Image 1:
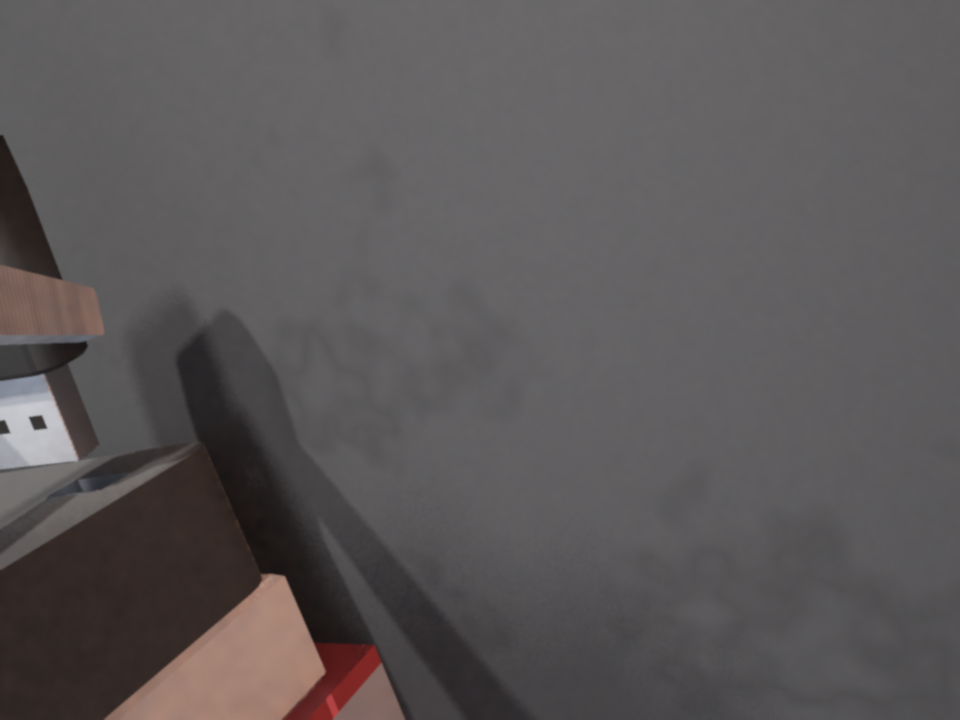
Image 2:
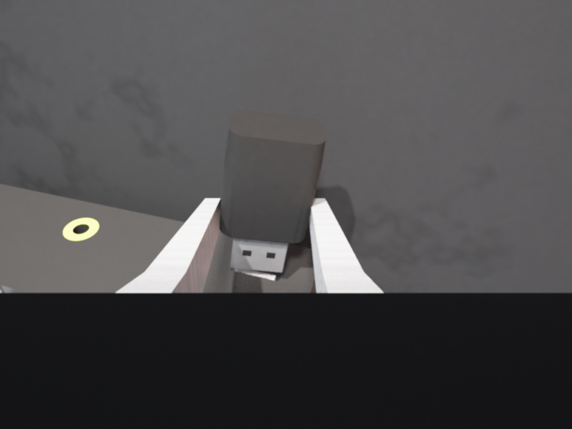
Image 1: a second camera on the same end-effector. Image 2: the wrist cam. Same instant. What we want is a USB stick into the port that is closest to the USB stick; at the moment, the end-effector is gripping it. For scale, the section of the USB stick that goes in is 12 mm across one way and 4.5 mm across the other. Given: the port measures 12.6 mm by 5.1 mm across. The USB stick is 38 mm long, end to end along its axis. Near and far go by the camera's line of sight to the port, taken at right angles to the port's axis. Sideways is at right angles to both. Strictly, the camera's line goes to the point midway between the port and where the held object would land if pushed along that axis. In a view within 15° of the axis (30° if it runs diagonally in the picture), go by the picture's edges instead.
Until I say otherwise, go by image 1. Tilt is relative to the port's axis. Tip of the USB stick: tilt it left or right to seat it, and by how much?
Right by 3°
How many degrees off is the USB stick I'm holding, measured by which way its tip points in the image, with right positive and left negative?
-3°
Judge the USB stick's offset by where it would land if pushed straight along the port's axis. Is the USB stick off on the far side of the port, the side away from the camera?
No
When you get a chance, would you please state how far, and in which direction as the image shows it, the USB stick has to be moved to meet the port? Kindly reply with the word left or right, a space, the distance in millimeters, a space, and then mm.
right 2.5 mm
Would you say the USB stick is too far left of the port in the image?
Yes
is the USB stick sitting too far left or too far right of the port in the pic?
too far left
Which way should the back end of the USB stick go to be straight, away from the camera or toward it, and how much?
Away from the camera, 9 degrees.
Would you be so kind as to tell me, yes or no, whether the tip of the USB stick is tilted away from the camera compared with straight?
Yes
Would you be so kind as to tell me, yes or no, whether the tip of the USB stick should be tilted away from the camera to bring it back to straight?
No
